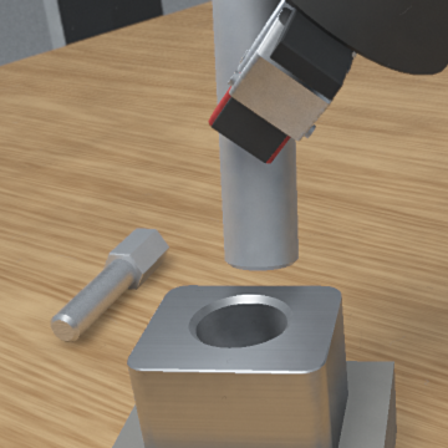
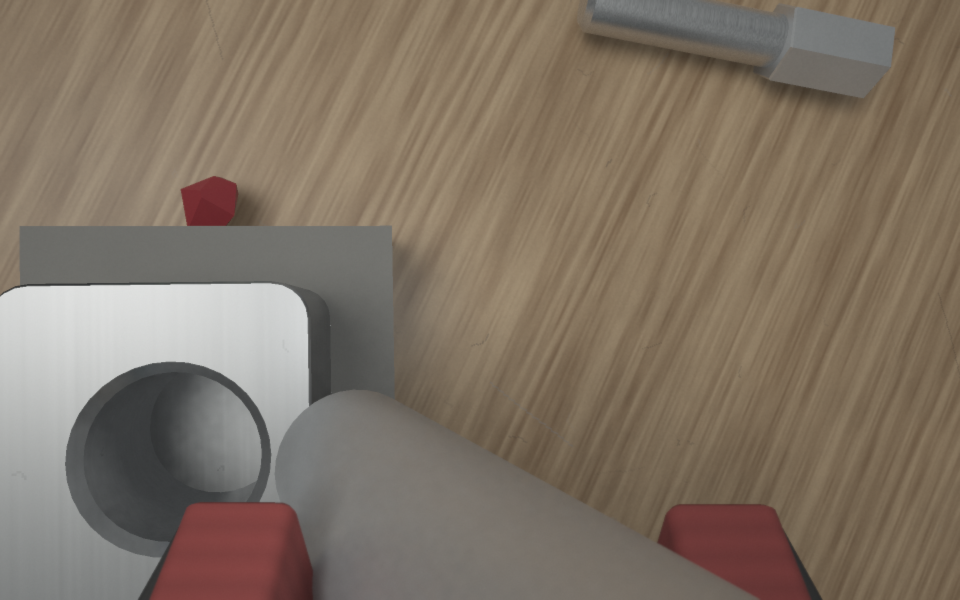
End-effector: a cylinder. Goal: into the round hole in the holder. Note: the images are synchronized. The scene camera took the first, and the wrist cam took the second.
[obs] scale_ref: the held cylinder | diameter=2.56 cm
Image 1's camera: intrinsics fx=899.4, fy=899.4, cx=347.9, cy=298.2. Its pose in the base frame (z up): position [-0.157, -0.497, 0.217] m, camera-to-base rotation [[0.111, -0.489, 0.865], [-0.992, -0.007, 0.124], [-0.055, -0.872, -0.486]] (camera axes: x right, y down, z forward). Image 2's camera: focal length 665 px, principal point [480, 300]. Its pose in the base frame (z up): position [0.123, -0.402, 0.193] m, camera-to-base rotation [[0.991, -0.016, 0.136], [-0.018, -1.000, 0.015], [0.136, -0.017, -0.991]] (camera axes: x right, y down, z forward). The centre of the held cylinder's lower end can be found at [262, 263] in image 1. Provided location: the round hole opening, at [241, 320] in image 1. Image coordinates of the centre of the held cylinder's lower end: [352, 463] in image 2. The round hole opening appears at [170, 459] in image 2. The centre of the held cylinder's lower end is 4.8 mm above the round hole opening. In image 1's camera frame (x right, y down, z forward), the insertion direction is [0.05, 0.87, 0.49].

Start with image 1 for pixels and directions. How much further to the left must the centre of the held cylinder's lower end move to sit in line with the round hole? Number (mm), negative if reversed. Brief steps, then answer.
Leading end at [262, 263], round hole at [241, 320]
Gap along the axis ≈ 4.8 mm
Pushed straight in, it lands at [263, 275]
Its miss has a component of 27.5 px to the right
Scale that way ≈ 3.0 px/mm
Offset = 27.5 / 3.0 = 9.2 mm
=> 9.2
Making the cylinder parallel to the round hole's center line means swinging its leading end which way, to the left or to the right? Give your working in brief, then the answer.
Leading end at [262, 263]
50 mm back along its center line: [256, 116]
If it were straight, that would be at [246, 124]
The difference has a component of 11.9 px to the right
At about 3.07 px/mm, that's 11.9 / 3.07 = 3.9 mm
Its back end leans asin(3.9 / 50) = 4° that way, so its leading end points to the left
=> right
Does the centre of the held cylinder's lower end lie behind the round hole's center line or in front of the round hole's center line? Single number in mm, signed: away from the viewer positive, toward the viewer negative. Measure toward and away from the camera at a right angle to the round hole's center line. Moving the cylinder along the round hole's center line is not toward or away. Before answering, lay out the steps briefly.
Image 1: leading end at [262, 263], round hole at [241, 320]
Image 2: leading end at [352, 463], round hole at [170, 459]
Let g be the gap along the axis, d the offset away from image 1's camera, and s the offset to the right in image 1
s ≈ 9.2 mm
In image 1 it looks 18.8 mm out along the axis: 0.87 g + 0.5 d - 0.01 s = 18.8
In image 2 it looks -21.9 mm out along the axis: 0.35 g - 0.89 d + 0.29 s = -21.9
Solving: g = 4.8 mm, d = 29.5 mm
=> 29.5
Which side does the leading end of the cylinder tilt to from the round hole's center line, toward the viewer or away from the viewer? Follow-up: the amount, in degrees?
toward, 13°
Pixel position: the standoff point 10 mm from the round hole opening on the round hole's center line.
[237, 292]
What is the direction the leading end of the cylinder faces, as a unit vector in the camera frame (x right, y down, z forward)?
[0.01, 0.96, 0.27]
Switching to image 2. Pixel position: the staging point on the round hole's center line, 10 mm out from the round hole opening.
[149, 473]
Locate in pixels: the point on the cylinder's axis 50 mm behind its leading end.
[445, 575]
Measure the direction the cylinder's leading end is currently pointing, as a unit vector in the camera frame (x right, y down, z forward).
[-0.37, 0.00, 0.93]
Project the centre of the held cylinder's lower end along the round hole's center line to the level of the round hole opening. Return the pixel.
[353, 457]
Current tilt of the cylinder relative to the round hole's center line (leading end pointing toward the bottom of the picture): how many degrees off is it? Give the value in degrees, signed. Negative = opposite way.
-1
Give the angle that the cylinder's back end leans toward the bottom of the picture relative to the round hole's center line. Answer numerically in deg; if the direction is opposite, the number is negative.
1
